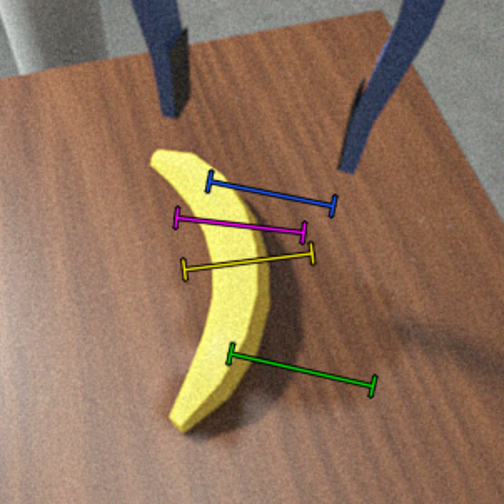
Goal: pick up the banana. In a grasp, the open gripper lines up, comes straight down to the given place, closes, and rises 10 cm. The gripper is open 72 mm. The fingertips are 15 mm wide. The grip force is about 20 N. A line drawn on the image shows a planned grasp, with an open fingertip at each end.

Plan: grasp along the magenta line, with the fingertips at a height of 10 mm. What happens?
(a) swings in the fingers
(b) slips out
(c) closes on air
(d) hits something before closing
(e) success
e
